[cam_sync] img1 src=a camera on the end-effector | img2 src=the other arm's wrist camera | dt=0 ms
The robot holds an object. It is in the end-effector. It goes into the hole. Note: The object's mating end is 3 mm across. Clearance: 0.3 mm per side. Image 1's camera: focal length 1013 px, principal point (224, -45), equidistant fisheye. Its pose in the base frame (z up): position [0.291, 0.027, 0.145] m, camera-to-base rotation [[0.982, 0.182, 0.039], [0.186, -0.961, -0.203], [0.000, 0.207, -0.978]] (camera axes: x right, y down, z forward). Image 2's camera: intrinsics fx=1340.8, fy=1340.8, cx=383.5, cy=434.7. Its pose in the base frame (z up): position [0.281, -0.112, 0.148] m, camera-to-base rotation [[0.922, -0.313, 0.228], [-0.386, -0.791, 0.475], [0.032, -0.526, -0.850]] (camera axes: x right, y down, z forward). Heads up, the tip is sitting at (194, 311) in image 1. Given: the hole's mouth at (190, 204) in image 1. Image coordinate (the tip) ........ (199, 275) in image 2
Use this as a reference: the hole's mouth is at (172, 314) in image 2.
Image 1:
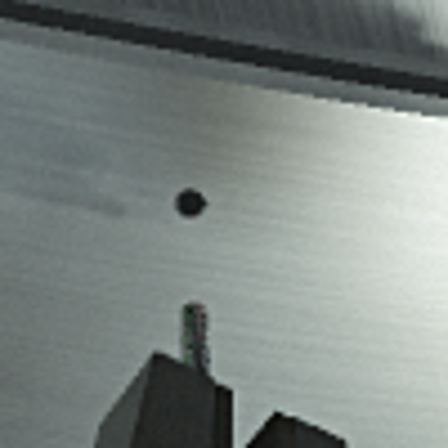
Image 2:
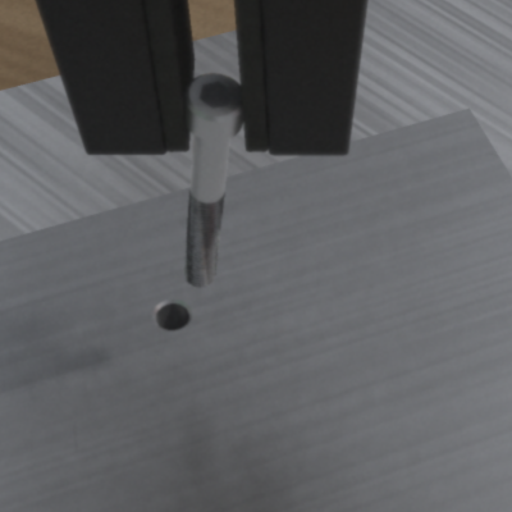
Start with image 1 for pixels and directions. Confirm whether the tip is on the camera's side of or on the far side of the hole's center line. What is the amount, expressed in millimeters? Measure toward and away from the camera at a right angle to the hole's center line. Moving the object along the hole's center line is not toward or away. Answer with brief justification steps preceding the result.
Image 1: tip at (194, 311), hole at (190, 204)
Image 2: tip at (199, 275), hole at (172, 314)
Let g be the gap along the axis, d the offset away from image 1's camera, and s the offset to the right in image 1
s ≈ 1.2 mm
In image 1 it looks 12.0 mm out along the axis: 0.44 g + 0.9 d - 0.01 s = 12.0
In image 2 it looks 3.3 mm out along the axis: 0.61 g - 0.76 d + 0.24 s = 3.3
Solving: g = 13.4 mm, d = 6.8 mm
=> 6.8 mm to the far side
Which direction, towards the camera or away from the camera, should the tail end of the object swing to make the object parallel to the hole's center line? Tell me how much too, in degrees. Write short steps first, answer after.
If it were straight, the object would be seen about 32° from end-on
It's seen about 42° from end-on
Its tail end leans 42 - 32 = 10° away from the camera, so its tip points towards the camera
=> 10 degrees towards
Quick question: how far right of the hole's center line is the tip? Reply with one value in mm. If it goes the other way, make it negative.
1.2
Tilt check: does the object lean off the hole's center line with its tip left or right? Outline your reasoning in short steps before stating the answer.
Tip at (194, 311)
10 mm back along its center line: (196, 374)
If it were straight, that would be at (191, 361)
The difference has a component of 5.9 px right
At about 9.75 px/mm, that's 5.9 / 9.75 = 0.6 mm
Its tail end leans asin(0.6 / 10) = 3° that way, so its tip points left
=> left
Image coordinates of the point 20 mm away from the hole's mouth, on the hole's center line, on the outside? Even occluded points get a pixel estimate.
(184, 288)
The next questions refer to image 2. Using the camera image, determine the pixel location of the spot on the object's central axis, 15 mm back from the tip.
(207, 182)
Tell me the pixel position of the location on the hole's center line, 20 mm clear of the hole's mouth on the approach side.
(150, 184)
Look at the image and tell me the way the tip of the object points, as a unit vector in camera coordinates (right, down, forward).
[-0.17, 0.41, 0.89]
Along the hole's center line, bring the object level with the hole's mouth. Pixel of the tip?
(210, 357)
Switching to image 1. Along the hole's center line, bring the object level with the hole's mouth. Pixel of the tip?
(197, 253)
